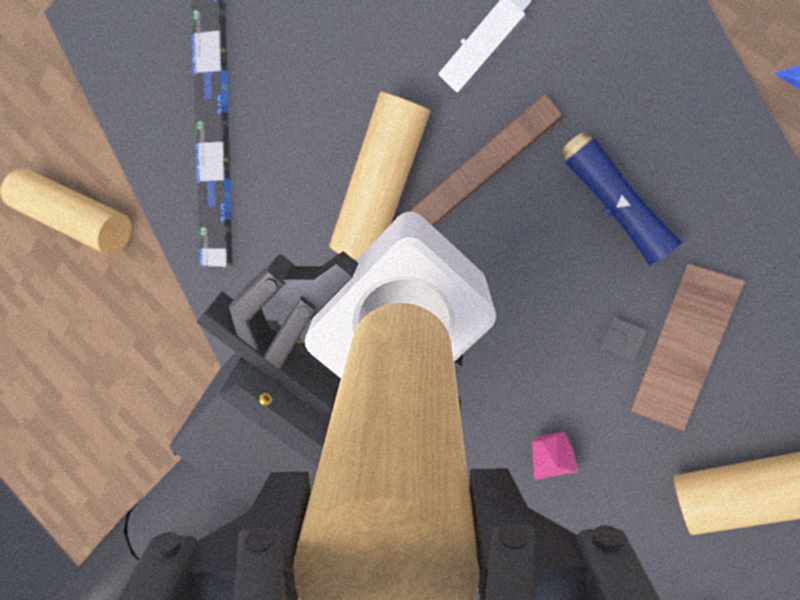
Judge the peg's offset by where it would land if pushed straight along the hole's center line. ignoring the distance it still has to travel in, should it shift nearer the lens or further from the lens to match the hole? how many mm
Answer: further from the lens, 2.5 mm
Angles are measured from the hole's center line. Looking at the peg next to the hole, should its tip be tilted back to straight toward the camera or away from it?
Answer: Its tip should be tilted back toward the camera.
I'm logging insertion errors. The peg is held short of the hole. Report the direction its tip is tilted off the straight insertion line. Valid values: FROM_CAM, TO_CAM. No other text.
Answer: FROM_CAM
